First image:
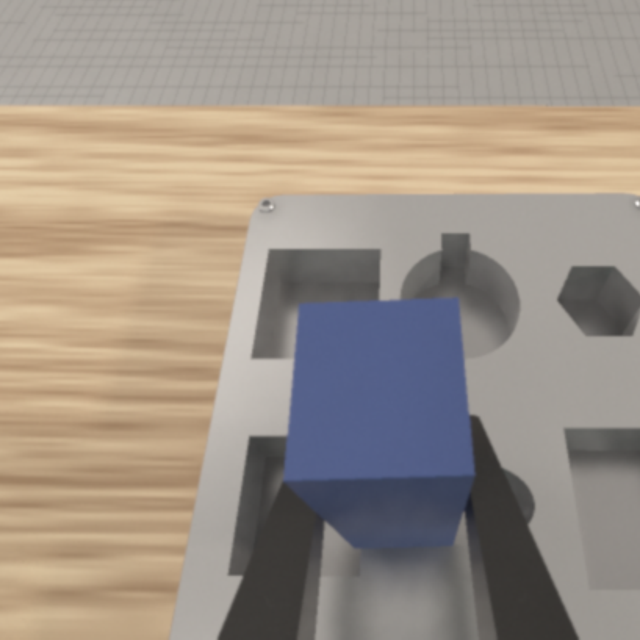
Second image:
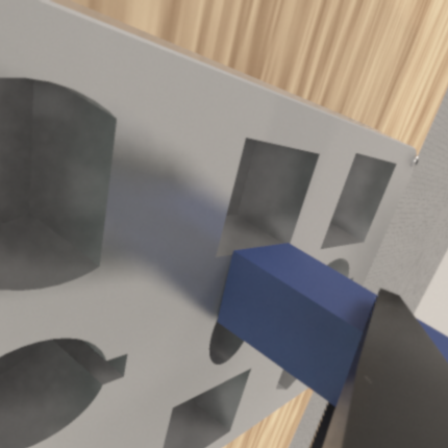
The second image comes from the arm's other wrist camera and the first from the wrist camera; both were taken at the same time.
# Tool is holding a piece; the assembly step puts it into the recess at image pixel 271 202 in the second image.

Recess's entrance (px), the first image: [300, 501]
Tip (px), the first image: [402, 492]
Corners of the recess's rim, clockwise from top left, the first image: [249, 435], [364, 435], [359, 576], [227, 575]
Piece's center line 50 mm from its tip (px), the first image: [392, 446]
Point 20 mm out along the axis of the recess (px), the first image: [287, 485]
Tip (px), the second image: [254, 280]
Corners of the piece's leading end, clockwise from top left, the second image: [233, 250], [288, 242], [270, 304], [217, 321]
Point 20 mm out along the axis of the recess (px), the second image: [325, 234]
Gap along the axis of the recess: 0.7 mm
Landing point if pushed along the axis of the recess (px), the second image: [252, 279]
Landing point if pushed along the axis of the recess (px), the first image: [402, 492]

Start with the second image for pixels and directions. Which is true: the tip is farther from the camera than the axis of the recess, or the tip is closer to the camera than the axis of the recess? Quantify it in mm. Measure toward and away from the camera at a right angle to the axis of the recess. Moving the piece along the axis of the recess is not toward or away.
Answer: Farther, 13.0 mm

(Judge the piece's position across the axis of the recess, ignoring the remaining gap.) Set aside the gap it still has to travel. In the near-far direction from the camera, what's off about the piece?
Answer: It's too far from the camera.
